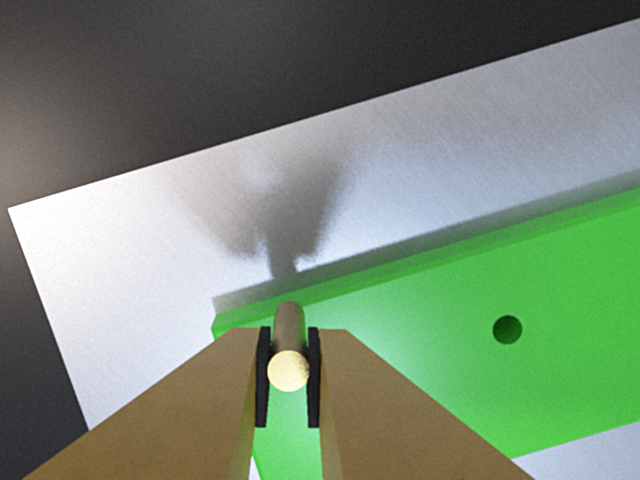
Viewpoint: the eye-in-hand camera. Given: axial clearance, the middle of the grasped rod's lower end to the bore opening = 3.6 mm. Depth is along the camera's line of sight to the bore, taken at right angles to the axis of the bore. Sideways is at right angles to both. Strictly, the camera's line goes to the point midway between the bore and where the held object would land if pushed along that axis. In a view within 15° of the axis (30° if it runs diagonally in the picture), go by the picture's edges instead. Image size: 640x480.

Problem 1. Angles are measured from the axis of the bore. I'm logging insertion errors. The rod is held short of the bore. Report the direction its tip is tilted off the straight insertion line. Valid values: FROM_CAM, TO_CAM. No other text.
FROM_CAM
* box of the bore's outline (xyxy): [492, 315, 522, 344]
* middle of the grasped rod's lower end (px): [289, 315]
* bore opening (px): [507, 329]
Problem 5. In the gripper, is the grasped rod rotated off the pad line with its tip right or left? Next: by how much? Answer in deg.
0°
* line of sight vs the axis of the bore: 22°
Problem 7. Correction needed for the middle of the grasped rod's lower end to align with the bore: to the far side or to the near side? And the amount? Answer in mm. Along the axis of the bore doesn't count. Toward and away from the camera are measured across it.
22.9 mm to the far side
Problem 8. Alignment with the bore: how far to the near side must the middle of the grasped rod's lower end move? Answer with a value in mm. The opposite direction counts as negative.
-22.9
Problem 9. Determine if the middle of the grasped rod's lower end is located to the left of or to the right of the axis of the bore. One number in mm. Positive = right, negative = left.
-32.8
